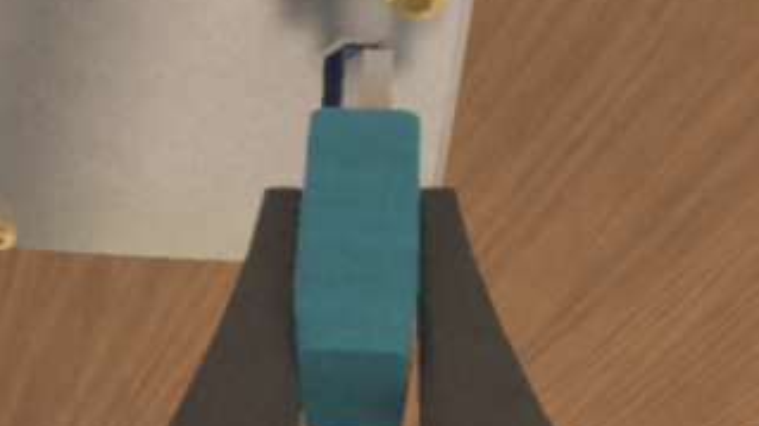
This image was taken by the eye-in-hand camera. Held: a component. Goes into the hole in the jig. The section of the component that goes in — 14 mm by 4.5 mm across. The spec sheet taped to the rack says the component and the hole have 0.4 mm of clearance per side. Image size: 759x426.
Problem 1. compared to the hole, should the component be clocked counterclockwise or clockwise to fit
clockwise
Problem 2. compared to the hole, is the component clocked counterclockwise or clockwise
counterclockwise
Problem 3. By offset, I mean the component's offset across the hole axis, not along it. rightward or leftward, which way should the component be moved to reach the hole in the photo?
leftward
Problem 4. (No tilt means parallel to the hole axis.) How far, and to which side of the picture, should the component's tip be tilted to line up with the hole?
3° to the left
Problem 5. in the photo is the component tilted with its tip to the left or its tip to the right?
right
